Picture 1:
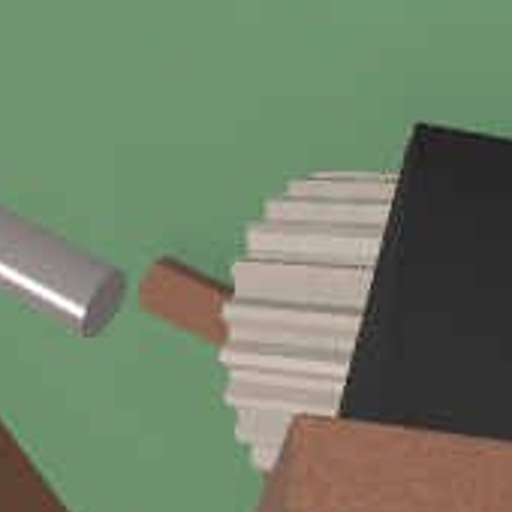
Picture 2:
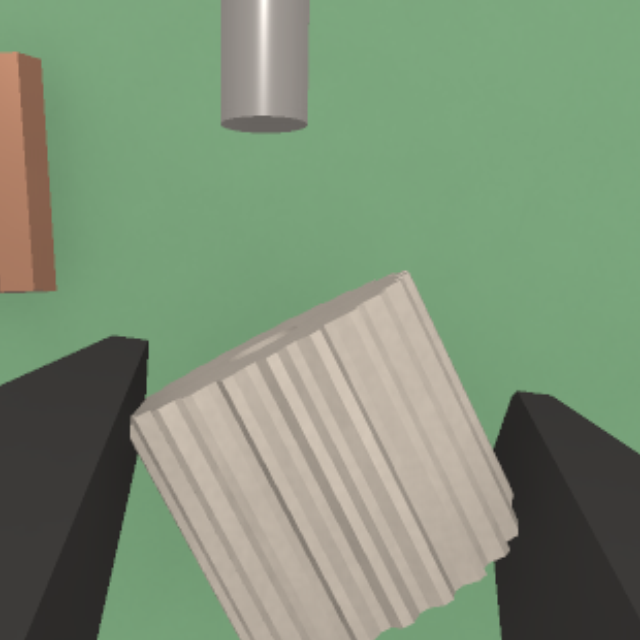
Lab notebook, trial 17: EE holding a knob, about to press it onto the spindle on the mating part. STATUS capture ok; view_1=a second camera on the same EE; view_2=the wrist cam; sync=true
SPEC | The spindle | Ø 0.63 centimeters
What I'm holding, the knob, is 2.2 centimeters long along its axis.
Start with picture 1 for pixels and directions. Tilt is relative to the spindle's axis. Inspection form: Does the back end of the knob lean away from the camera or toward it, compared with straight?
The back end leans 22° toward the camera.
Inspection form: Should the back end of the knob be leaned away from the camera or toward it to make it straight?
The back end should be leaned 22° away from the camera.
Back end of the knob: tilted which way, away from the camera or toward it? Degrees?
Toward the camera, 22°
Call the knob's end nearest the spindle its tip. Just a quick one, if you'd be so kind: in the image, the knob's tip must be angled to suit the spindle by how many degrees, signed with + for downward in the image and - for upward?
-18°
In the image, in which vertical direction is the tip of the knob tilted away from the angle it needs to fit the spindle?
Down
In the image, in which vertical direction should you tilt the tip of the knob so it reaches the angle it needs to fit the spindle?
Up
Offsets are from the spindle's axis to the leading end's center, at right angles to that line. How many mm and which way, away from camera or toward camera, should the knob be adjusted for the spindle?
4.6 mm toward the camera.
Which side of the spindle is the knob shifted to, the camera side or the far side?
The far side, 4.6 mm.
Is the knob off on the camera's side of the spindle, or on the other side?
the other side
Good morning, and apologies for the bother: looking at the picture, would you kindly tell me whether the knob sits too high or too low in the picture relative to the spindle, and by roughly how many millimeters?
Too high, by 6.4 mm
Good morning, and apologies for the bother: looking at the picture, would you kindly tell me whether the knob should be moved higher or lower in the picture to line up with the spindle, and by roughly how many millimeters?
Lower, by 6.4 mm
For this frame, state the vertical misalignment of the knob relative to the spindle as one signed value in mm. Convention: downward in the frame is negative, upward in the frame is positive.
+6.4 mm
